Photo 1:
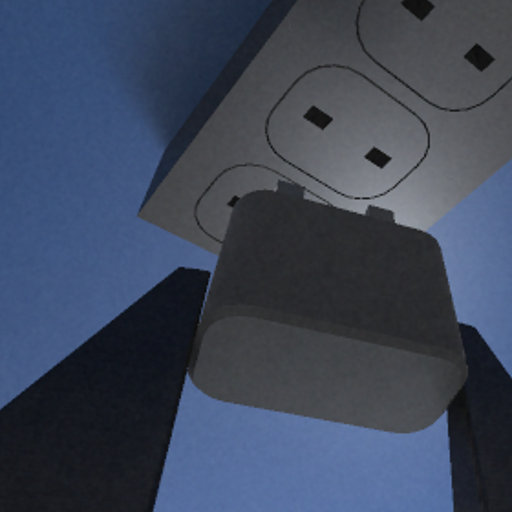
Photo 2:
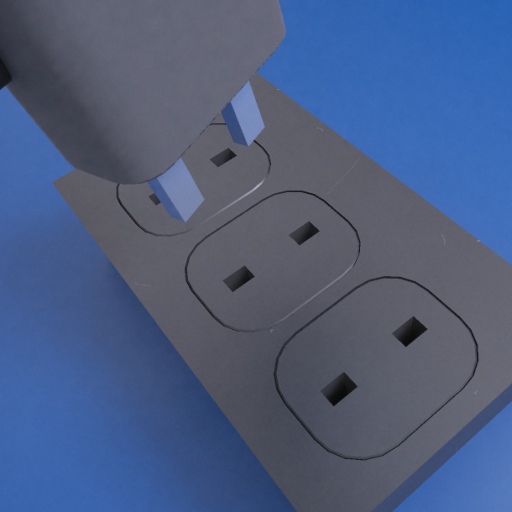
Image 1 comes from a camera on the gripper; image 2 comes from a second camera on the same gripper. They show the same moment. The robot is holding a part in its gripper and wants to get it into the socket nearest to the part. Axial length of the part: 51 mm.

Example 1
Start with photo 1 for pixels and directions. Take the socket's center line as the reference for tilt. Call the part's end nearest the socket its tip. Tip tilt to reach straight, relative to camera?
6° toward the camera.
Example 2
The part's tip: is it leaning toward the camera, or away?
away
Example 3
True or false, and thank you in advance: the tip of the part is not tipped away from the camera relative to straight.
False
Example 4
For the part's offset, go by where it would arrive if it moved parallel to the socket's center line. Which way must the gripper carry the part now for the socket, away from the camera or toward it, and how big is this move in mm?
Away from the camera, 4.0 mm.
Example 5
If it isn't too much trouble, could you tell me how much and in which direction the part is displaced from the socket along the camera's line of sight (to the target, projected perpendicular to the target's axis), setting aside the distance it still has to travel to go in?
4.0 mm toward the camera
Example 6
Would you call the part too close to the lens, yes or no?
Yes
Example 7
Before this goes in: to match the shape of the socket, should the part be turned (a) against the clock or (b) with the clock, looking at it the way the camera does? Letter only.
b
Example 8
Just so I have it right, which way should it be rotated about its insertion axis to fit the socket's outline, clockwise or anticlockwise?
Clockwise
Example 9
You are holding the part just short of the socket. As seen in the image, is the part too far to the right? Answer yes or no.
No
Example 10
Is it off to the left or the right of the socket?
left
